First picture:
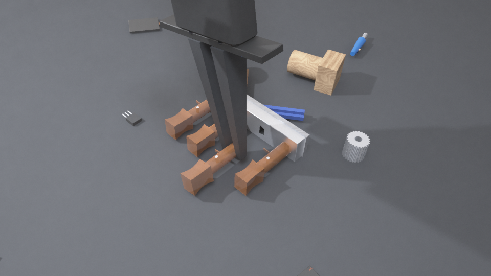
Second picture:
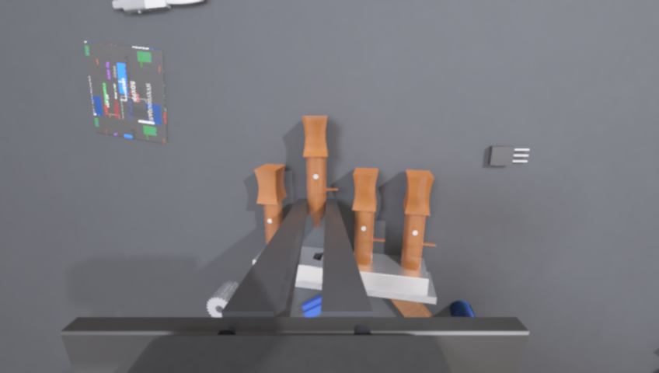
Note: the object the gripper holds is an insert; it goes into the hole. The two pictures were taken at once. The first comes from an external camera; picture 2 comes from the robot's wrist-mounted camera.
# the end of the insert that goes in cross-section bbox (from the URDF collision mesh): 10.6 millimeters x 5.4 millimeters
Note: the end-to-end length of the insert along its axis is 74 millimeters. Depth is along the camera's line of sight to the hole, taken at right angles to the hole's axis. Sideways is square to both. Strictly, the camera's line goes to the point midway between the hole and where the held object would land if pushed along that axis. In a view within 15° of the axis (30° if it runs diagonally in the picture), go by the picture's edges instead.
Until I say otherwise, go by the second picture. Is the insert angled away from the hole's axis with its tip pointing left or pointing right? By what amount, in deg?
0°

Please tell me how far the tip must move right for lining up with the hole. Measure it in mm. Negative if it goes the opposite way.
0

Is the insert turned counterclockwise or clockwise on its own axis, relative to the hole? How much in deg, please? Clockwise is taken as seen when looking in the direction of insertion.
Unclear from this view: probably between 6° clockwise and 22° counterclockwise. I'd look again from closer, or from another side.
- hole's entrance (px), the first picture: (261, 130)
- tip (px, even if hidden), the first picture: (244, 141)
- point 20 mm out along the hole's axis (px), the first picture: (248, 140)
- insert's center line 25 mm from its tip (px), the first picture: (226, 155)
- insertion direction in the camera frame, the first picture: [0.69, -0.51, 0.52]
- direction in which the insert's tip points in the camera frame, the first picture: [0.69, -0.51, 0.52]
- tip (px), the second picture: (317, 225)
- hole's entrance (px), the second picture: (318, 256)
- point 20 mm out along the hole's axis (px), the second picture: (317, 231)
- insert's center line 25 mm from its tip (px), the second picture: (316, 191)
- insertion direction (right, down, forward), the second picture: [0.00, 0.96, 0.28]
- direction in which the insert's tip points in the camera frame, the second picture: [0.00, 0.96, 0.28]
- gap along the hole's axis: 25 mm
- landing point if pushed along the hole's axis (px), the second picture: (317, 257)
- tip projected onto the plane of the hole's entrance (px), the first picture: (261, 129)
